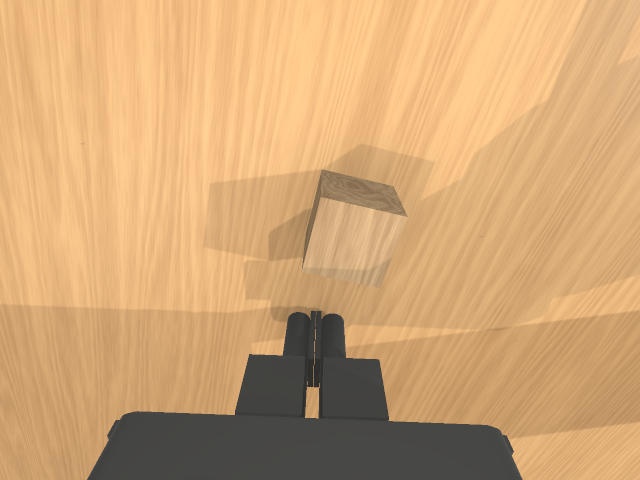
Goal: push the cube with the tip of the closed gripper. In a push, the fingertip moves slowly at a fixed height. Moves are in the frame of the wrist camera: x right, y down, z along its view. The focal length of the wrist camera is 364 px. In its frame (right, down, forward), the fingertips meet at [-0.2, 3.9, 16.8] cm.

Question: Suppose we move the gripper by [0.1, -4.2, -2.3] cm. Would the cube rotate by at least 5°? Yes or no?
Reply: Yes

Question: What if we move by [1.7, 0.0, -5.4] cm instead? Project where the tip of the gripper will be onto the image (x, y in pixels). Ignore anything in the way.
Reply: [369, 364]
